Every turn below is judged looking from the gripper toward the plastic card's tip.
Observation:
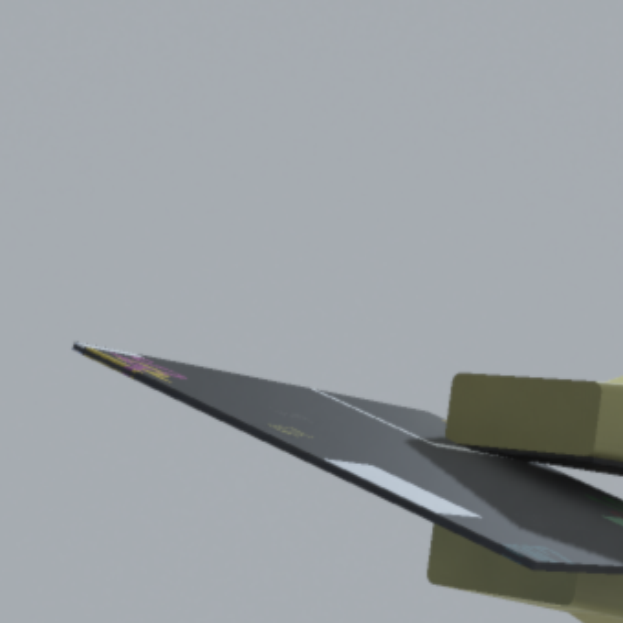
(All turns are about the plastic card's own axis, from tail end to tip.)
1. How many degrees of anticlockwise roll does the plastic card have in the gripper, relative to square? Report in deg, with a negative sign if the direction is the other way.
17
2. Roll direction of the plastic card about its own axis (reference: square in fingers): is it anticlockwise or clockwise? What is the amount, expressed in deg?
17° anticlockwise
